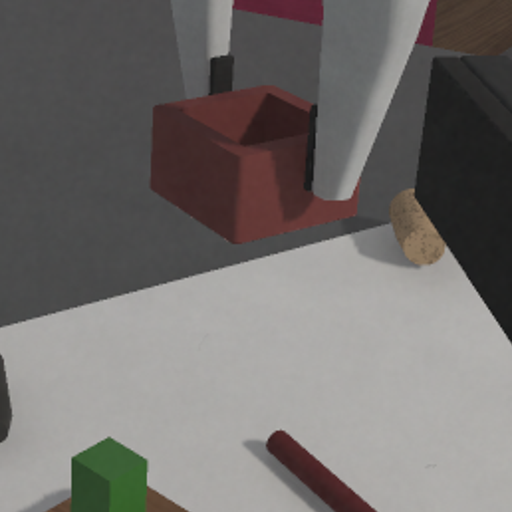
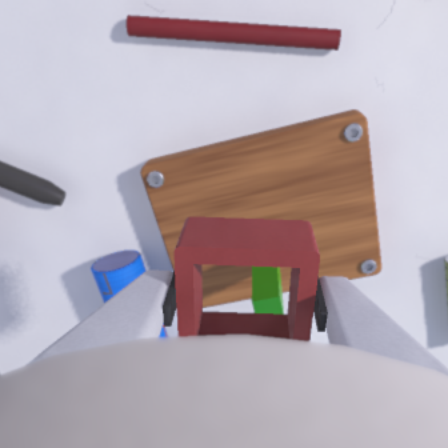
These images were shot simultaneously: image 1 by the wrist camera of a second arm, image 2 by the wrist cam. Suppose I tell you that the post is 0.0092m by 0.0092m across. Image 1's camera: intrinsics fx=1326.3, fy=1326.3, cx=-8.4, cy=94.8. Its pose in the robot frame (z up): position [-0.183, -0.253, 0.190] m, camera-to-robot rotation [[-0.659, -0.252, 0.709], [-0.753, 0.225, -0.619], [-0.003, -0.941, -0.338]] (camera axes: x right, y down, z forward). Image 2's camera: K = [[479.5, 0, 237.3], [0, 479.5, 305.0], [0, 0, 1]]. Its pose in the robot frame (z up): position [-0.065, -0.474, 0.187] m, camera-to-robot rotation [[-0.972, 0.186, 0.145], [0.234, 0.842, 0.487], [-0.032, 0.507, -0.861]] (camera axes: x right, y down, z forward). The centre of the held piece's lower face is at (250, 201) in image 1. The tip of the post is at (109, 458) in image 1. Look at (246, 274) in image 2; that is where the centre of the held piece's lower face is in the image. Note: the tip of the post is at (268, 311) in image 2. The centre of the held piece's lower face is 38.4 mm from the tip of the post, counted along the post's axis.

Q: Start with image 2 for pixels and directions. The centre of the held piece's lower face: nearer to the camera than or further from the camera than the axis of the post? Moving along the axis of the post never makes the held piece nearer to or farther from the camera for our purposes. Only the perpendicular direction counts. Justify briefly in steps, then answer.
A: Image 2: leading end at (246, 274), post at (268, 311)
Image 1: leading end at (250, 201), post at (109, 458)
Let g be the gap along the axis, d the offset away from image 2's camera, and s the offset to the right in image 2
s ≈ -5.7 mm
In image 2 it looks -8.3 mm out along the axis: 0.52 g + 0.85 d + 0.03 s = -8.3
In image 1 it looks 45.0 mm out along the axis: 0.82 g - 0.33 d - 0.47 s = 45.0
Solving: g = 38.3 mm, d = -33.0 mm
Answer: Nearer

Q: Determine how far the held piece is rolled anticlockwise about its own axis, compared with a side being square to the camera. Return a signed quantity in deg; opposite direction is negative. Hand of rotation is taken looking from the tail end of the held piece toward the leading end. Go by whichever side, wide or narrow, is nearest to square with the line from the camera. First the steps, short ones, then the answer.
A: Across its leading end, its midline runs from (186, 272) to (305, 276)
Square to the camera, that would run from (186, 272) to (305, 276)
So it's rolled about 0°
Answer: 0

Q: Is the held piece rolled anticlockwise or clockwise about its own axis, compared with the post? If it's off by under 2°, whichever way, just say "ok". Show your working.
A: Across its leading end, its midline runs from (186, 272) to (305, 276)
Matched to the post, that would run from (189, 286) to (305, 262)
So it's rolled about 15° clockwise
Answer: Clockwise

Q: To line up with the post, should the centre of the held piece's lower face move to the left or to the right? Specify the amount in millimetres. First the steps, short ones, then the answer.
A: Leading end at (246, 274), post at (268, 311)
Gap along the axis ≈ 38.4 mm
Pushed straight on, it lands at (248, 214)
Its miss has a component of 18.6 px to the left
Scale that way ≈ 3.26 px/mm
Offset = 18.6 / 3.26 = 5.7 mm
Answer: 5.7 mm right
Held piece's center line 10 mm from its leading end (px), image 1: (254, 149)
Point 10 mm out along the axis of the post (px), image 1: (111, 408)
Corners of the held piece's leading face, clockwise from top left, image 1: (146, 188), (265, 162), (359, 215), (234, 246)
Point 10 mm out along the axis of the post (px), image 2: (269, 328)
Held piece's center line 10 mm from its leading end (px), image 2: (245, 297)
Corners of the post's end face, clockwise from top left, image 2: (251, 301), (279, 296), (285, 320), (257, 325)
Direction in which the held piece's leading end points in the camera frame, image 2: [0.03, -0.51, 0.86]
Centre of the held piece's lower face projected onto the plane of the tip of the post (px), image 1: (237, 390)
